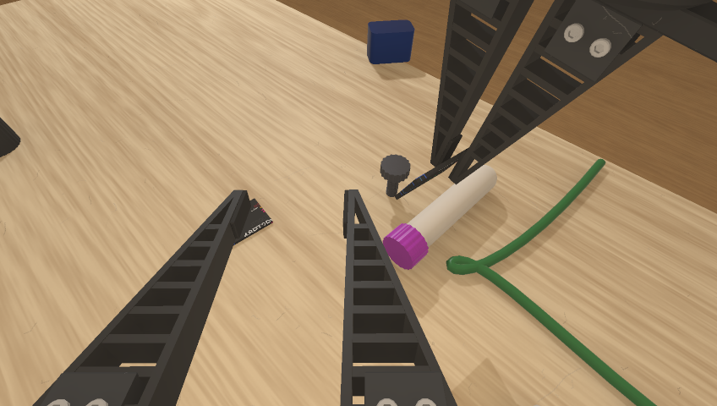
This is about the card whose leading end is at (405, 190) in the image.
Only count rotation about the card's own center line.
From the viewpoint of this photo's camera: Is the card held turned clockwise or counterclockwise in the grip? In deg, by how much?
17.5 degrees clockwise
